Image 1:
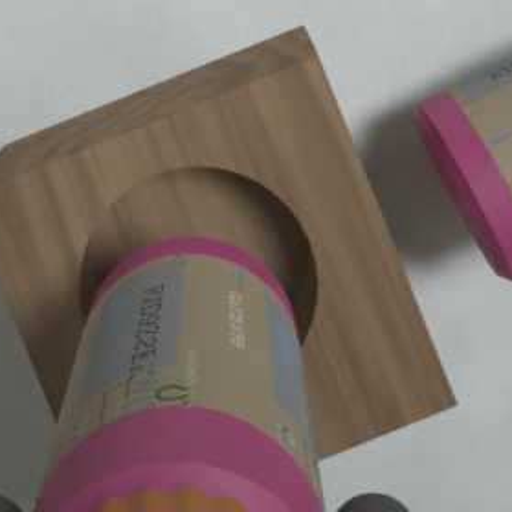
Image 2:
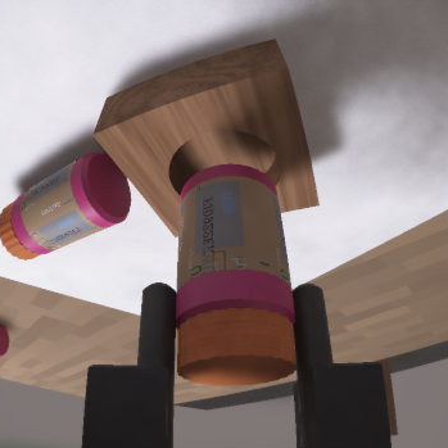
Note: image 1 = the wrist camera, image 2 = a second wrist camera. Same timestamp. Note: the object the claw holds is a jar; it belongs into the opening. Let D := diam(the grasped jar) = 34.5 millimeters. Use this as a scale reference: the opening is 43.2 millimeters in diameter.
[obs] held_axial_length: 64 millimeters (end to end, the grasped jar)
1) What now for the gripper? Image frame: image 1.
It's lined up and straight, so slide it straight in.
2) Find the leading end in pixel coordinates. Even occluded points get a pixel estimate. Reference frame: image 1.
(191, 335)
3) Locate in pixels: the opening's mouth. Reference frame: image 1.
(198, 286)
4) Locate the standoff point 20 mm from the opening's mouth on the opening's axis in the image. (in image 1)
(195, 355)
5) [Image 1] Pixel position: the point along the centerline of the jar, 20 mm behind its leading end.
(186, 421)
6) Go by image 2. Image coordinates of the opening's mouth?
(225, 174)
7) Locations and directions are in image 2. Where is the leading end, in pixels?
(228, 195)
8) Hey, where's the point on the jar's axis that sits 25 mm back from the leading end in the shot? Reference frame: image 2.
(232, 252)
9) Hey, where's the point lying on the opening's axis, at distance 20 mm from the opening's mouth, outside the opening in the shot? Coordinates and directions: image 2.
(227, 213)
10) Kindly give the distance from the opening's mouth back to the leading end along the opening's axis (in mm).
12.6
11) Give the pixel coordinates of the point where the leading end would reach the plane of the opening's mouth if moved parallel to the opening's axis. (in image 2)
(227, 172)
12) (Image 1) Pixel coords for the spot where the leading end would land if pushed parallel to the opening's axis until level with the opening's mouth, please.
(193, 292)
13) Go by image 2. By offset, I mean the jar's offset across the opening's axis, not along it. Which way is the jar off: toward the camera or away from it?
Toward the camera, 1.1 mm.
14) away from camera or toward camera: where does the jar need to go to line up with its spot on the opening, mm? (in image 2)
away from camera, 1.1 mm
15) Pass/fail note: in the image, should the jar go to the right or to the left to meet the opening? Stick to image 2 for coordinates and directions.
To the left
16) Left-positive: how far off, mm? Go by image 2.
-1.0 mm
